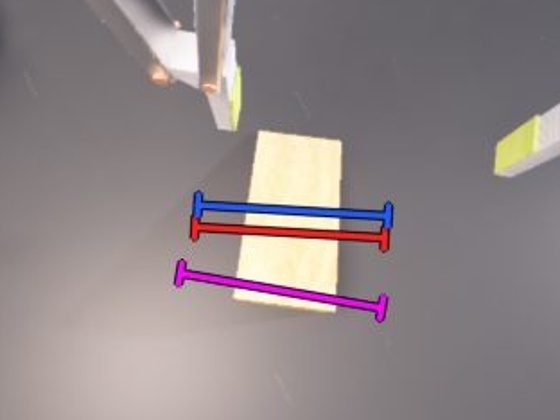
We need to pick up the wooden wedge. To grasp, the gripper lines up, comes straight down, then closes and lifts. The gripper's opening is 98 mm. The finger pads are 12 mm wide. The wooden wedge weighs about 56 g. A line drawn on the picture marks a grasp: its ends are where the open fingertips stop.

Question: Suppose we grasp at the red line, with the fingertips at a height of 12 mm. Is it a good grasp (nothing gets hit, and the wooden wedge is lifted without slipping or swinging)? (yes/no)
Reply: yes
